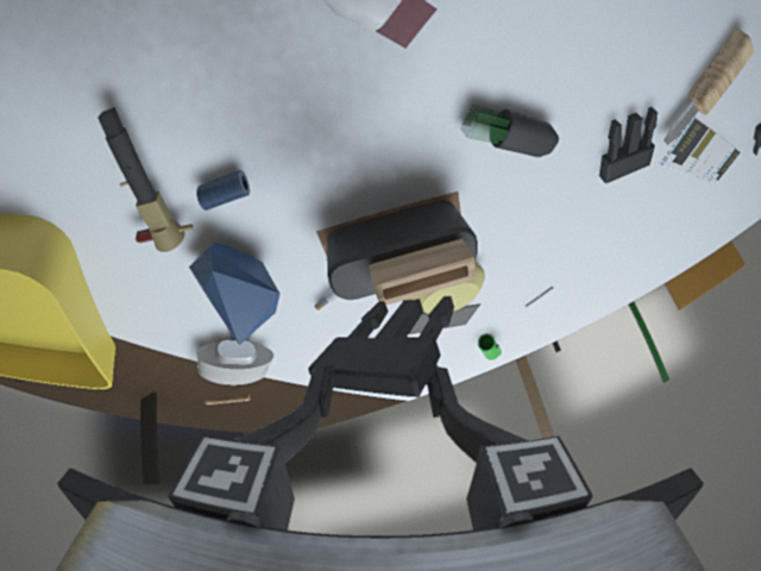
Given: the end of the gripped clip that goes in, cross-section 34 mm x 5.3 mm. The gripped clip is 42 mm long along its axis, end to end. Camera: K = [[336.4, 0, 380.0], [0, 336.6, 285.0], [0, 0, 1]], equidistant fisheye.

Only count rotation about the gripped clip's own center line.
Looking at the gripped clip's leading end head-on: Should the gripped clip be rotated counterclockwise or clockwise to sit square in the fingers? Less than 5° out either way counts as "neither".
counterclockwise
